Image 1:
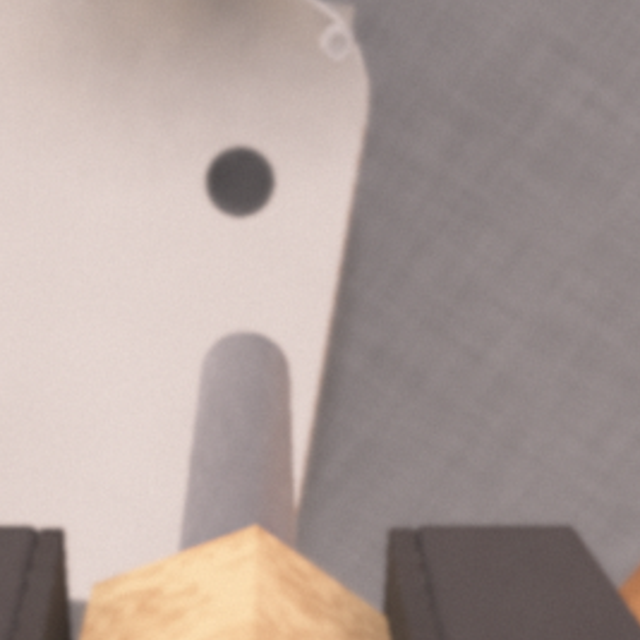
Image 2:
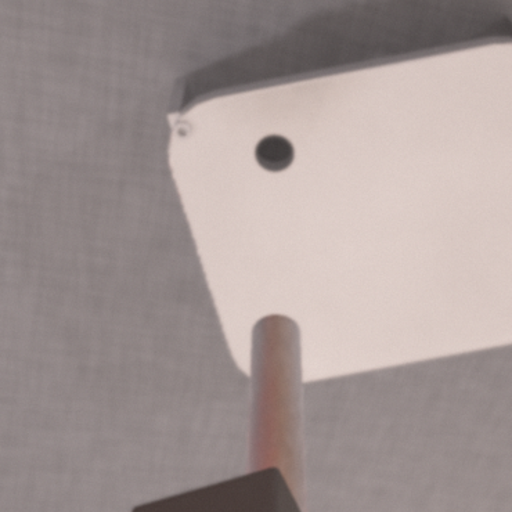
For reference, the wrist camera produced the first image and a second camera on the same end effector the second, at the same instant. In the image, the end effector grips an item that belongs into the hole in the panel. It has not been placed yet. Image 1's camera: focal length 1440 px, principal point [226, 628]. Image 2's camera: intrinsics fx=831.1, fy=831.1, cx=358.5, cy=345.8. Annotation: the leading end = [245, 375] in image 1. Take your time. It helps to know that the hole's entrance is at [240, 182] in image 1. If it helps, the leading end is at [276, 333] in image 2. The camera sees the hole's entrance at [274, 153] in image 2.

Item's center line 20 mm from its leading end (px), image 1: [241, 462]
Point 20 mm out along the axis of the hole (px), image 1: [241, 225]
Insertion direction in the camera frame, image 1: [0.00, -0.53, 0.85]
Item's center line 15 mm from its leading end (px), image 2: [275, 394]
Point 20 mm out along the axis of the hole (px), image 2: [276, 192]
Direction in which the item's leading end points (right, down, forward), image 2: [-0.08, -0.63, 0.77]
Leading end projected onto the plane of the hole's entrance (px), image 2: [270, 155]
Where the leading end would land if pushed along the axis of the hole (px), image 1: [239, 173]
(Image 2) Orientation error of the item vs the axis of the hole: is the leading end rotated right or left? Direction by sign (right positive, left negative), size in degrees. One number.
1
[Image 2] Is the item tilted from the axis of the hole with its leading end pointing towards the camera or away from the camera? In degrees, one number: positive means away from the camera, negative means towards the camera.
-2
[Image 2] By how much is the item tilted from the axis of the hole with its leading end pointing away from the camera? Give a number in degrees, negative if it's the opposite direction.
-2
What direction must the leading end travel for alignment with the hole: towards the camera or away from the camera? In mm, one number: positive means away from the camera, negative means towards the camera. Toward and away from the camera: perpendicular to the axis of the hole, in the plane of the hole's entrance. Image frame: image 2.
-0.5
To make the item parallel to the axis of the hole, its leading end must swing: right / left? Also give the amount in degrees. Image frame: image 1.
1° left
